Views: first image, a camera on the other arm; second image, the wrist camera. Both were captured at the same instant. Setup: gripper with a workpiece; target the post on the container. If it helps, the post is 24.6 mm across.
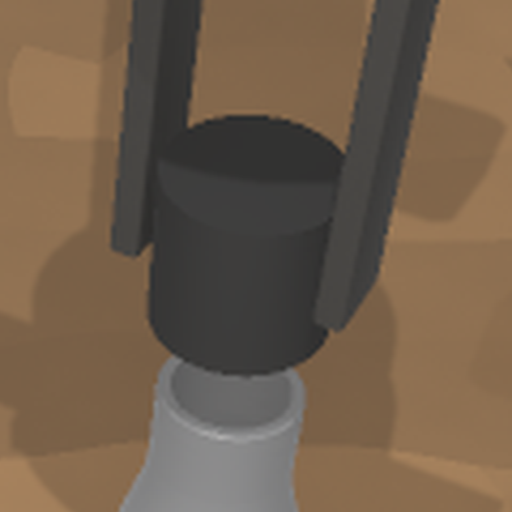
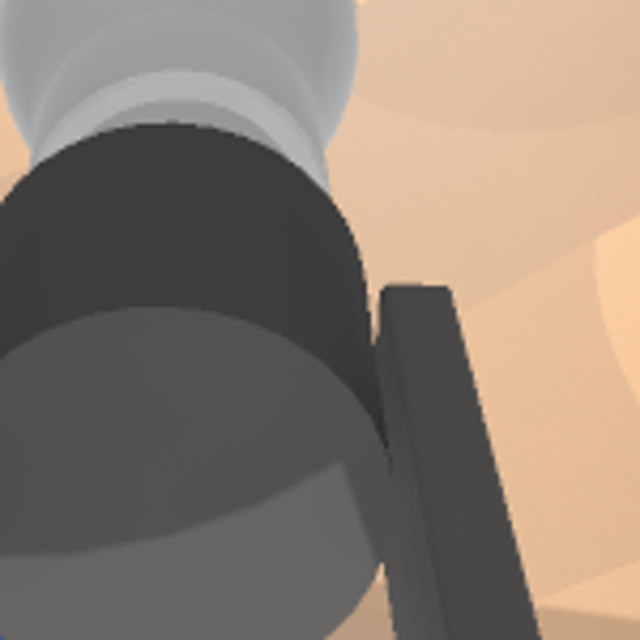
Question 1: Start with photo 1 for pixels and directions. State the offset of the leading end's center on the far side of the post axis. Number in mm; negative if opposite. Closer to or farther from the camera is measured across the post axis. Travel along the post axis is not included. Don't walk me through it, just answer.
+0.2
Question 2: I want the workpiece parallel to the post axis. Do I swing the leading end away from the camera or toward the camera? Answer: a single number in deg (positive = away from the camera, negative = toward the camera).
-2
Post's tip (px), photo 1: (231, 387)
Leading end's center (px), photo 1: (238, 315)
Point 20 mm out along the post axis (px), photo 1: (247, 288)
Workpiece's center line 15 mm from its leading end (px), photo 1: (248, 238)
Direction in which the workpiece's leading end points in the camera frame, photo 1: [-0.03, 0.61, 0.79]
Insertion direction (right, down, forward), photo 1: [-0.06, 0.63, 0.78]
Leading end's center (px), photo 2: (168, 300)
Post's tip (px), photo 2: (177, 216)
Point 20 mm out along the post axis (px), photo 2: (177, 335)
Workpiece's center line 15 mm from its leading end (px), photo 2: (164, 409)
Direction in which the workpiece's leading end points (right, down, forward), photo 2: [0.03, -0.45, 0.89]
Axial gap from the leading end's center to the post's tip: 14.5 mm
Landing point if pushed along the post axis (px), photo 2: (168, 216)
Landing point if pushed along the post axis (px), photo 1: (227, 386)
